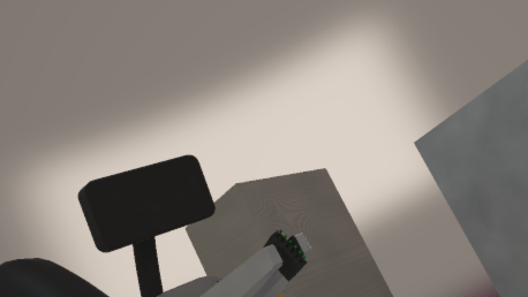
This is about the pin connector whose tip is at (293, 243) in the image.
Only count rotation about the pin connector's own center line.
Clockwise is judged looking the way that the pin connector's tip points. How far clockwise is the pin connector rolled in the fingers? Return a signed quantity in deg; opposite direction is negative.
15
